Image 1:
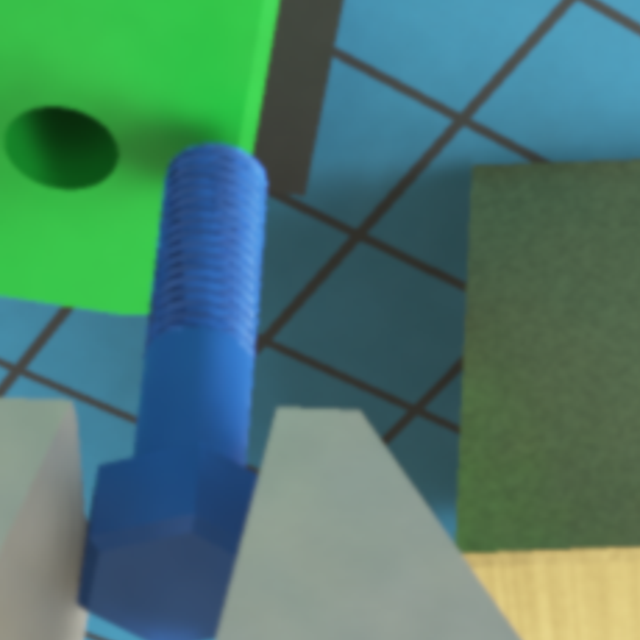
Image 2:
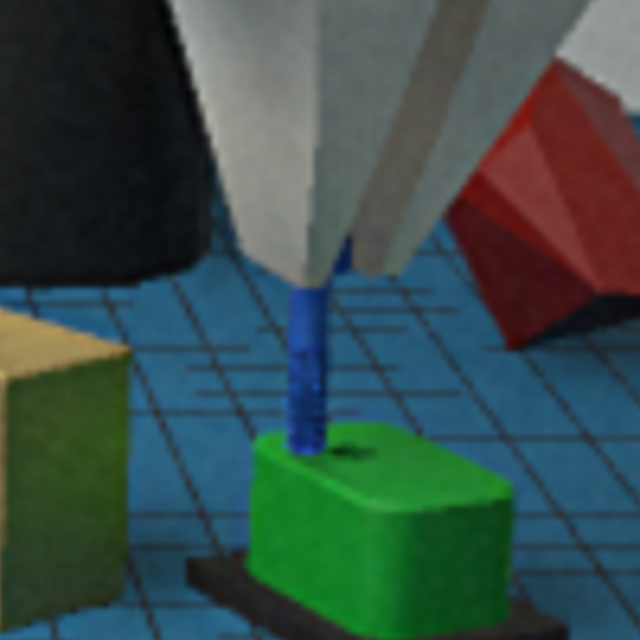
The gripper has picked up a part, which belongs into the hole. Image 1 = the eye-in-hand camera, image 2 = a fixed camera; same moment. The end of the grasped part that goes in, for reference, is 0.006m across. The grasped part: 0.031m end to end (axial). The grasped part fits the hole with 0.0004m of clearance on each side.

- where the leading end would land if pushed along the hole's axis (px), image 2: [304, 462]
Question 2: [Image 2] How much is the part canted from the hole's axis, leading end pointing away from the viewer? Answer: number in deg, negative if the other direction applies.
3
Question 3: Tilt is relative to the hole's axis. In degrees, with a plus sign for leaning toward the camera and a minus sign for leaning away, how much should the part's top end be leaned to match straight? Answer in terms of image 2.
-3°
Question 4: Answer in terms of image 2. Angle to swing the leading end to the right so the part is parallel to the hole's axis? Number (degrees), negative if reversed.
-1
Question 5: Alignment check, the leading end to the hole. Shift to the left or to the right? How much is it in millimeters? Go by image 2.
6.8 mm right
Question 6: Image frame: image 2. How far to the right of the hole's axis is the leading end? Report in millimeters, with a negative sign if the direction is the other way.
-6.8
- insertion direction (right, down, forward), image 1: [-0.04, -0.72, 0.69]
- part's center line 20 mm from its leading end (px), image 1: [192, 425]
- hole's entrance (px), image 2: [353, 452]
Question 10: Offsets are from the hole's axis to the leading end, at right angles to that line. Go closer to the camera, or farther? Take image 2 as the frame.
Farther.
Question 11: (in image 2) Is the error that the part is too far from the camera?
No
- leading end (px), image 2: [305, 448]
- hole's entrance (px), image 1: [61, 148]
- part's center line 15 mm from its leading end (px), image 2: [308, 346]
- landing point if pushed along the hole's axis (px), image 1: [219, 155]
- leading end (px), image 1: [216, 178]
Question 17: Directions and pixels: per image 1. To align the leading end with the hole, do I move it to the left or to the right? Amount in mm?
9.1 mm left
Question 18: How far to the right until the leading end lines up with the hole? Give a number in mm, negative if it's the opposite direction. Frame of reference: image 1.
-9.1
